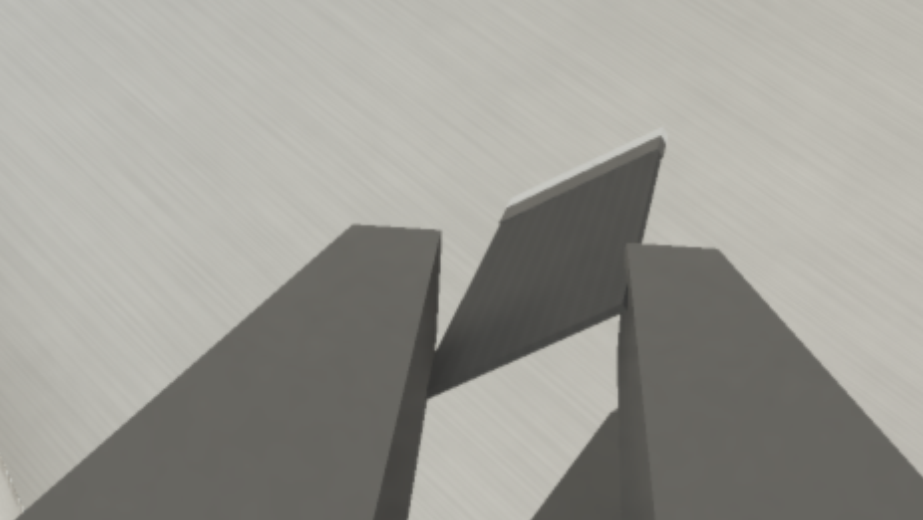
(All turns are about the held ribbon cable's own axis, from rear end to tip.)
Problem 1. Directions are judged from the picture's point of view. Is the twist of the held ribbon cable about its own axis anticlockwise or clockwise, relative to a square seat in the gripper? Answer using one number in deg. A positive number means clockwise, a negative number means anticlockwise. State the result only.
-31
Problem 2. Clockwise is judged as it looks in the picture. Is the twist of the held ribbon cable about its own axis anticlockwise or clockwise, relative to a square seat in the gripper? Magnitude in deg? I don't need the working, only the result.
Anticlockwise, 31°
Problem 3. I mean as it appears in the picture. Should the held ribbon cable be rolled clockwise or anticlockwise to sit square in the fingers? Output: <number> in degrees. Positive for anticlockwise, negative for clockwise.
-31
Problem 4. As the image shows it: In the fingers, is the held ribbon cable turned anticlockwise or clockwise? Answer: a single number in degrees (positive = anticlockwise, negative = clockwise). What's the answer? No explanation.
+31
